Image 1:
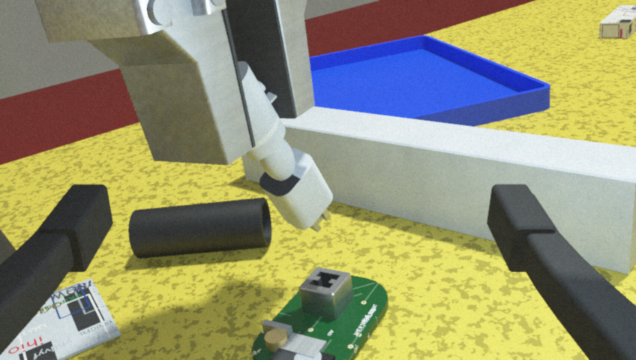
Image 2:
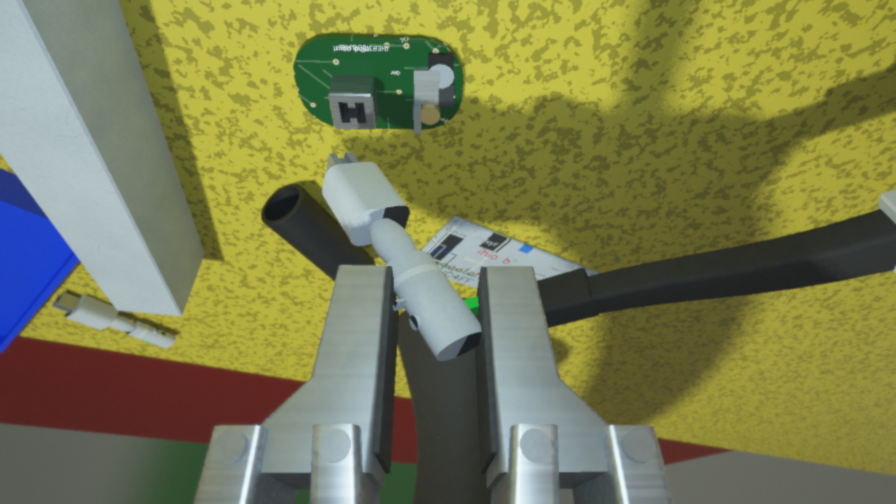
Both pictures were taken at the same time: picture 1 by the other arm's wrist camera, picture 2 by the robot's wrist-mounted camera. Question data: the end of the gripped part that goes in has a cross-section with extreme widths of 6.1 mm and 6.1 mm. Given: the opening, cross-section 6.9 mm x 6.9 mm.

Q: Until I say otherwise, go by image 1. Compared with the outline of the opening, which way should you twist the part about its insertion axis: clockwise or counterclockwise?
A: Twist it counterclockwise.

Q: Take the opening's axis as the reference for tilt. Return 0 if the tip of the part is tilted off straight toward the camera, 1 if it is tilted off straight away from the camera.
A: 1

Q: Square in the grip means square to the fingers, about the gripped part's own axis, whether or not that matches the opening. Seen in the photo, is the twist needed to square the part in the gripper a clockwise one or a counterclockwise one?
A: It's a counterclockwise twist.

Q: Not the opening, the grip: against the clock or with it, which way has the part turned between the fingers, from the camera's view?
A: with

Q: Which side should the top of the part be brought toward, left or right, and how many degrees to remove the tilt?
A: Right, 14°

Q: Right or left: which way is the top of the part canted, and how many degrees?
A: Left, 14 degrees

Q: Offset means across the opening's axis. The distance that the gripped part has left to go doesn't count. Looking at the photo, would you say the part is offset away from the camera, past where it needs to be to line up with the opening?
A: Yes

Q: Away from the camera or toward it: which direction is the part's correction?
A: Toward the camera.
